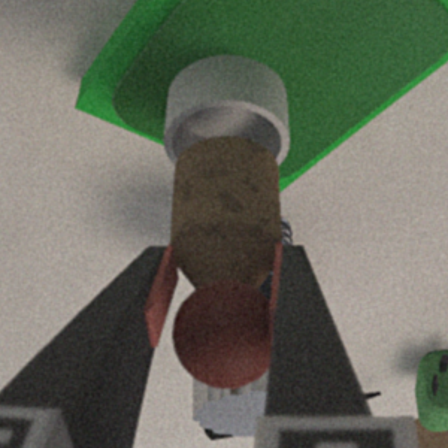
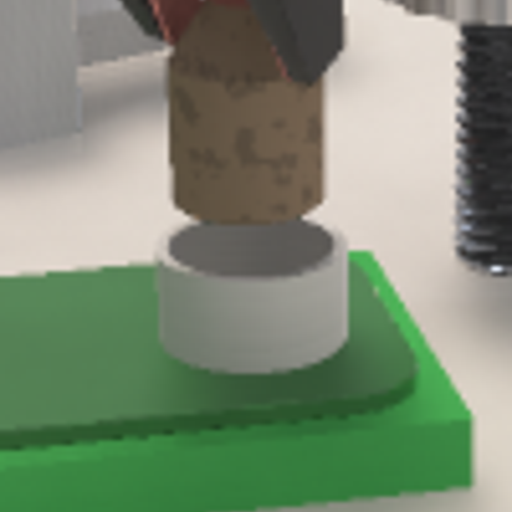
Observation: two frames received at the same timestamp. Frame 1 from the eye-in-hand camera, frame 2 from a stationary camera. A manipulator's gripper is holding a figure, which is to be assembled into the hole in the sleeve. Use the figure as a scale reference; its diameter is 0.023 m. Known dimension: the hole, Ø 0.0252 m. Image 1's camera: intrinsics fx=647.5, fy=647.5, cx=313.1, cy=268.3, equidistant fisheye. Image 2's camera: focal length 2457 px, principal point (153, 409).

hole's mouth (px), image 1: (226, 145)
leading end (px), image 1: (226, 169)
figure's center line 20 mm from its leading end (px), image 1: (226, 245)
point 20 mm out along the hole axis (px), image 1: (225, 216)
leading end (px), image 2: (248, 198)
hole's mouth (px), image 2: (251, 244)
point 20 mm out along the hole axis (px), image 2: (248, 117)
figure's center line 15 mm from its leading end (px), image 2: (246, 102)
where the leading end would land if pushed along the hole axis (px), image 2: (249, 244)
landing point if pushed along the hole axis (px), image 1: (227, 144)
